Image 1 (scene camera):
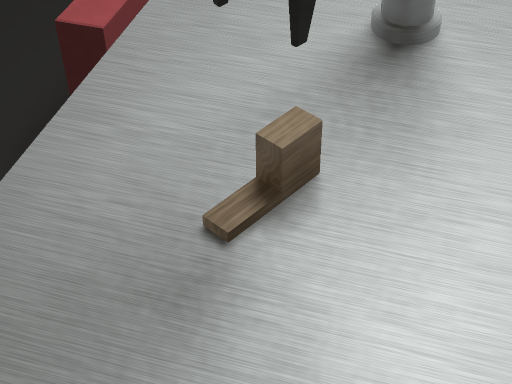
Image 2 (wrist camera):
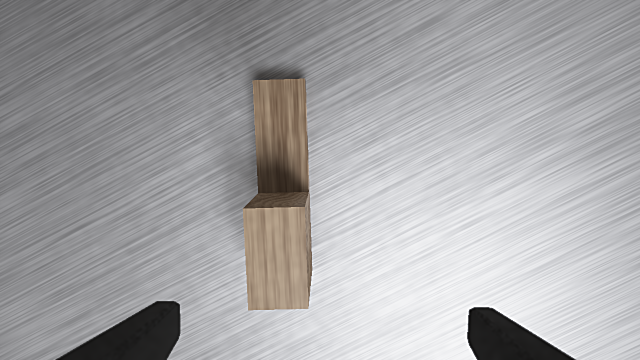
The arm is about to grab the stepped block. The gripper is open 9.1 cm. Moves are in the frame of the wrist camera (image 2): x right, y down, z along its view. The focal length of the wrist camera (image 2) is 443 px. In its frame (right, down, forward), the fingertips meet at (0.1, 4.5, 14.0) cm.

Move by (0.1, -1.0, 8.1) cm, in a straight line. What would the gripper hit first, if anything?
Nothing

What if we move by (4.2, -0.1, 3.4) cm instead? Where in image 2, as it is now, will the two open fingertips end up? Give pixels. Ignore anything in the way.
(314, 290) and (546, 295)

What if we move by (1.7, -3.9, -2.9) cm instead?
(211, 202) and (575, 207)

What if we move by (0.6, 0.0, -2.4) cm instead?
(173, 347) and (519, 354)

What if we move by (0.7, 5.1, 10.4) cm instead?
(252, 352) and (418, 356)
